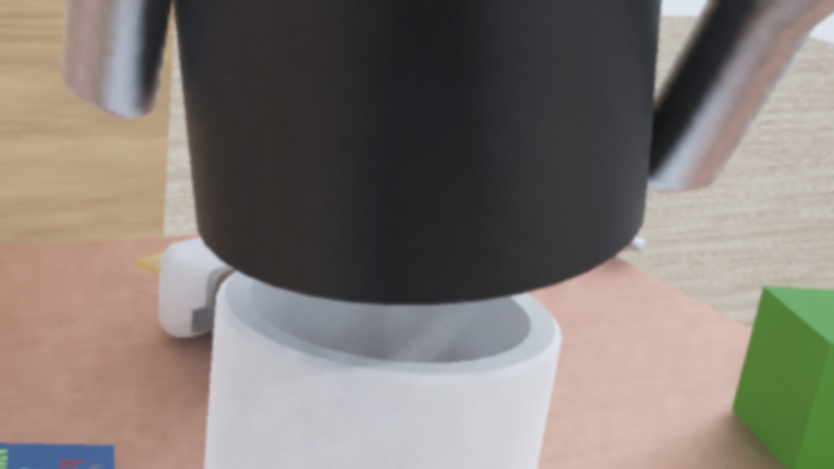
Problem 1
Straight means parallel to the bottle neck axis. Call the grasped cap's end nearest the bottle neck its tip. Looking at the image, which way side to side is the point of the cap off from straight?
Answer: Right

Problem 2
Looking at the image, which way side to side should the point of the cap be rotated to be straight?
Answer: Left

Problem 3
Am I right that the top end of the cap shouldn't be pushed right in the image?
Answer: No

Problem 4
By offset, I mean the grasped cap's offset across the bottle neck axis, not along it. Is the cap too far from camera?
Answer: No

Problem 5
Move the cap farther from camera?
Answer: Yes

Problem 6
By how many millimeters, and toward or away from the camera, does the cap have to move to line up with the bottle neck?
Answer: 5 mm away from the camera.

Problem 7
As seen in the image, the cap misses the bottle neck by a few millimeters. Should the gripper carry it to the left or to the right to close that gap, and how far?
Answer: To the left, 1 mm

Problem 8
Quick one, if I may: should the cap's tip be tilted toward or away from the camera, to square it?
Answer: Toward
